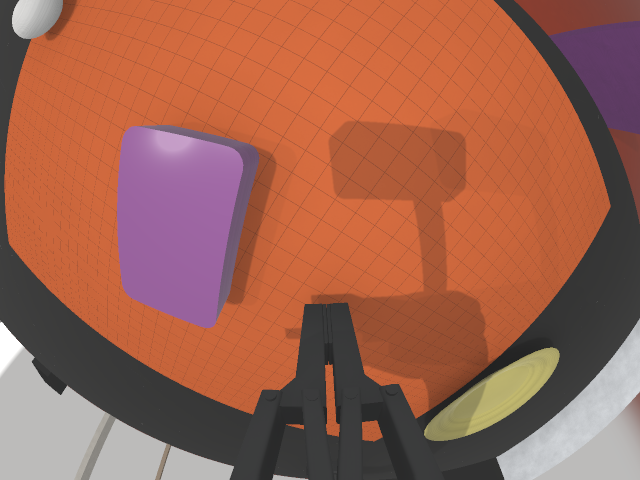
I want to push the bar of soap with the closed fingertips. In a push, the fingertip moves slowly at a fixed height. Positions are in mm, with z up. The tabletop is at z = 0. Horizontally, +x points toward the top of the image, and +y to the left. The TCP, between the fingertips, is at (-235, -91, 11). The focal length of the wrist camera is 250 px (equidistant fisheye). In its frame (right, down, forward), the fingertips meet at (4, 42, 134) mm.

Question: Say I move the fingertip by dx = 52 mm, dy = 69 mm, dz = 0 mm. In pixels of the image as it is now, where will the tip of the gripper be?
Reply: (187, 229)

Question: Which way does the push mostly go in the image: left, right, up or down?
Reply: left

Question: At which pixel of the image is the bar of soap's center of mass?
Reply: (178, 228)

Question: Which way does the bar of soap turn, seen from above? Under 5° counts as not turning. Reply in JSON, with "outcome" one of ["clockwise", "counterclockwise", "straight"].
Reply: {"outcome": "straight"}

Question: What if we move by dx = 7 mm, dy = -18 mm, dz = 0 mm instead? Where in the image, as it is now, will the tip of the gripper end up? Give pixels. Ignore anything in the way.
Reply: (360, 304)

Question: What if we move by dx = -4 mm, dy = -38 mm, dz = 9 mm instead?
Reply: (396, 328)
